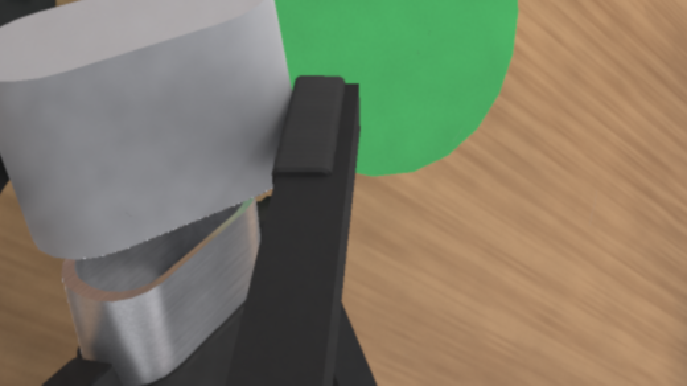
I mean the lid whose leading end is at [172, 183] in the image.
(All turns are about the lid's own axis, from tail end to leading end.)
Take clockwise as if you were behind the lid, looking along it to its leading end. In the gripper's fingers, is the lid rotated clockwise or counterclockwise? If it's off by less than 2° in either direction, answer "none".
Counterclockwise
